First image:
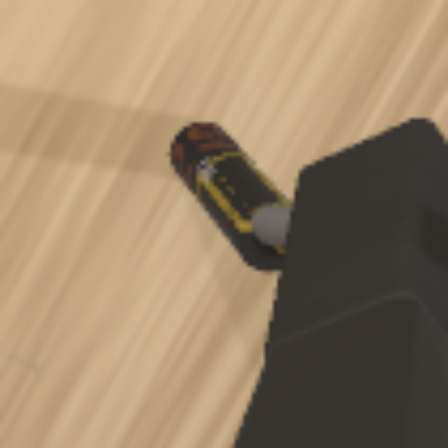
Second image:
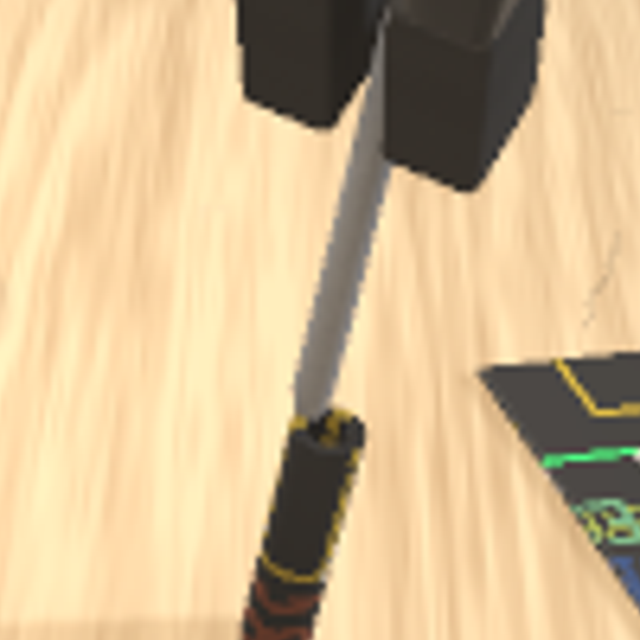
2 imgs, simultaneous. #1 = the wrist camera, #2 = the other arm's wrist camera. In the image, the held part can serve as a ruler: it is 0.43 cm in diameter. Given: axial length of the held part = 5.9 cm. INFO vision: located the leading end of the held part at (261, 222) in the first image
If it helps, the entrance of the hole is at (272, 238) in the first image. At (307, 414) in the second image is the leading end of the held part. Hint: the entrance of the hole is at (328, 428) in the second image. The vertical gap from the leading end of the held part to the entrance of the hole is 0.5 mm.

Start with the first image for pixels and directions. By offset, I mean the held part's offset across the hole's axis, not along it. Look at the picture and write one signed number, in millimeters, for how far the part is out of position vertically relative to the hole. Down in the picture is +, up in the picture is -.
-2.2 mm
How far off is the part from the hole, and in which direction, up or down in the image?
2.2 mm up
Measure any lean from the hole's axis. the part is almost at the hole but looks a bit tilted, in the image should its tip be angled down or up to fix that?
its tip should be angled up.
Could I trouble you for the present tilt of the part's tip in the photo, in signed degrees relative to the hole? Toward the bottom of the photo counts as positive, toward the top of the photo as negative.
+13°
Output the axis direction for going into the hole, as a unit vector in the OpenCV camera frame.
[-0.40, -0.36, 0.84]
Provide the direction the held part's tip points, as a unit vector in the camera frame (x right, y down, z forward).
[-0.57, -0.10, 0.82]
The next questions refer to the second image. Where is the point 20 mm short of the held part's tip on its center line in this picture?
(353, 229)
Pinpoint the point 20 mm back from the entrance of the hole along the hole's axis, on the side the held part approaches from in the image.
(369, 270)
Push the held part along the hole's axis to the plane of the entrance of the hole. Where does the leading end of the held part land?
(306, 418)
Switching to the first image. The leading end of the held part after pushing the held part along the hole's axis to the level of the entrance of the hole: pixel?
(260, 220)
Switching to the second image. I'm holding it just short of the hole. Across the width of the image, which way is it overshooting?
To the left.
